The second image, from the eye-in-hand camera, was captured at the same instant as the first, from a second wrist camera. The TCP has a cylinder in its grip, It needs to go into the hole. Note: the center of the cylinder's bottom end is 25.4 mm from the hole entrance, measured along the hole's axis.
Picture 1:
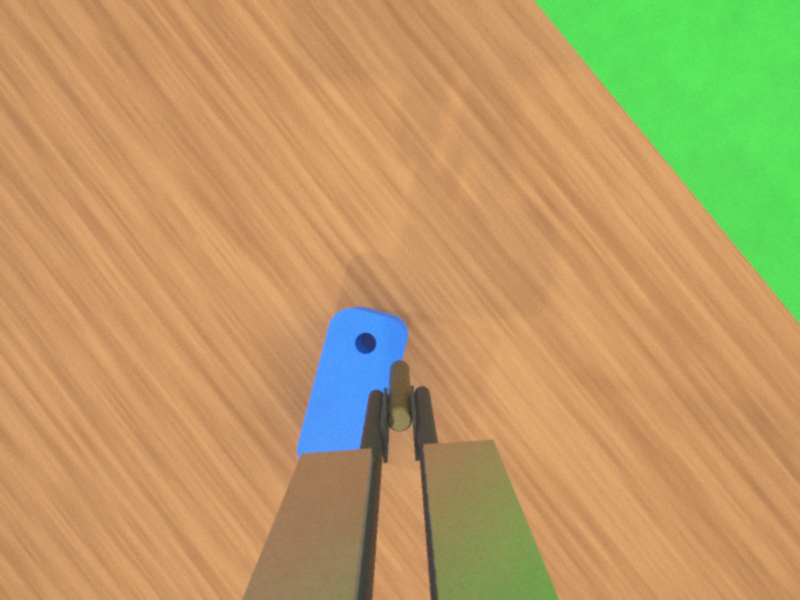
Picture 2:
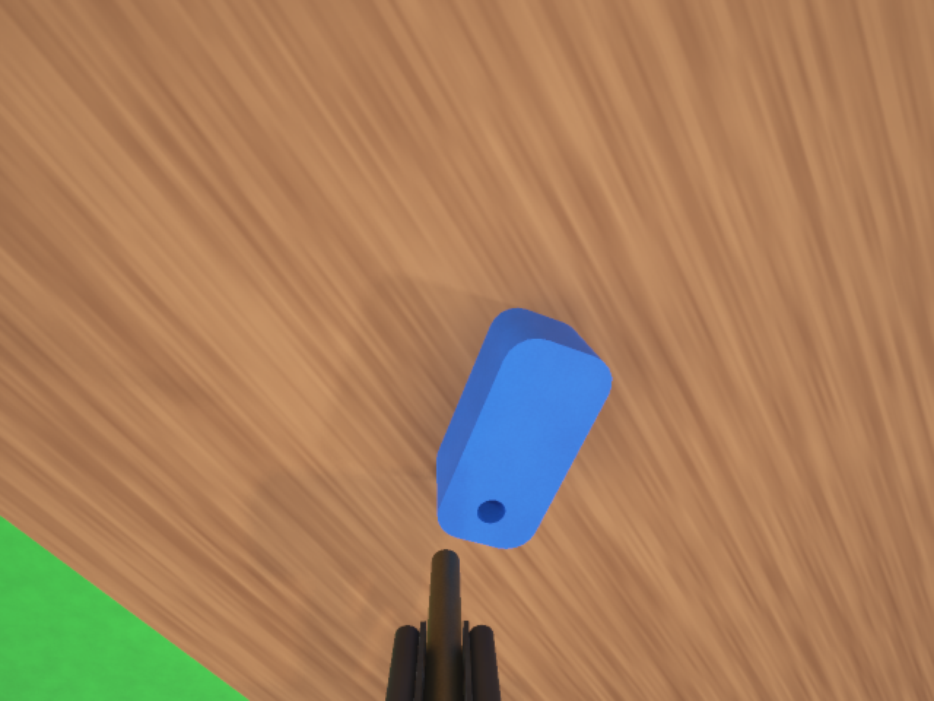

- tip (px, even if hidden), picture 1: (399, 369)
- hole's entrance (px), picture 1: (365, 343)
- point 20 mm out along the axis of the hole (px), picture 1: (358, 348)
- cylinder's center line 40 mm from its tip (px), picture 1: (399, 416)
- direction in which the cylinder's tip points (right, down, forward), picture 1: [0.00, -0.18, 0.98]
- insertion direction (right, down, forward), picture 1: [0.06, -0.01, 1.00]
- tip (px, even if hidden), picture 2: (445, 560)
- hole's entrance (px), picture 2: (491, 511)
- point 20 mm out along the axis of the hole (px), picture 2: (500, 564)
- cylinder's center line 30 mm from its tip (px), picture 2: (443, 668)
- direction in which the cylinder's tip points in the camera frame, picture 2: [-0.03, -0.19, 0.98]
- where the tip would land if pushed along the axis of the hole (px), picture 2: (443, 492)
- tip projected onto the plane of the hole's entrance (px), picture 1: (403, 359)
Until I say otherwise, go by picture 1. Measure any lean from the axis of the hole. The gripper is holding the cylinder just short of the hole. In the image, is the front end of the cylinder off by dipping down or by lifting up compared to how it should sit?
up
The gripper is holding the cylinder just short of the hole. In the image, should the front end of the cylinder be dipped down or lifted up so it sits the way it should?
down
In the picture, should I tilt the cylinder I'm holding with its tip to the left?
No
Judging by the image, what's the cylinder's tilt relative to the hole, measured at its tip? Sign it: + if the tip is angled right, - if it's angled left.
-3°
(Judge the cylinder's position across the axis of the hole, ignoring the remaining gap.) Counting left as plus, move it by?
15.1 mm
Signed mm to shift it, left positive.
15.1 mm
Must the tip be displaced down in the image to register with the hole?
no
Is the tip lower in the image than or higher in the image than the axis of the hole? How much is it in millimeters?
lower, 6.3 mm
